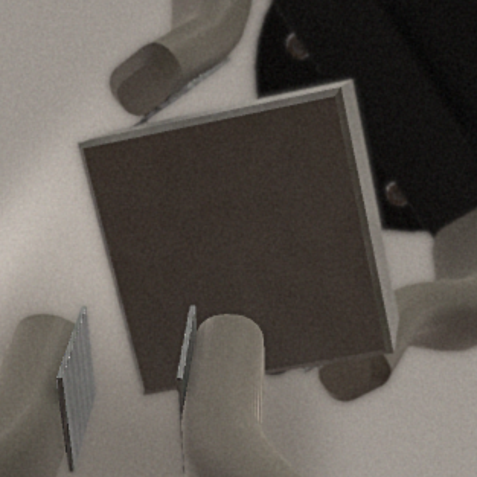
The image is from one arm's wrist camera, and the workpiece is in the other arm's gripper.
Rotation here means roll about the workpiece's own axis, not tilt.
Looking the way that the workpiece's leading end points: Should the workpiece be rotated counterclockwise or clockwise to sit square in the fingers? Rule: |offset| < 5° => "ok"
clockwise
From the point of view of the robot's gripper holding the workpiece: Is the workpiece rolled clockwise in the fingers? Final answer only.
no
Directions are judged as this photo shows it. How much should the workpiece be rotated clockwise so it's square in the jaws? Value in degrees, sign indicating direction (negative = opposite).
-22.7
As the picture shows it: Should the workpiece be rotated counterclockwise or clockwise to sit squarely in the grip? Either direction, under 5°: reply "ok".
counterclockwise
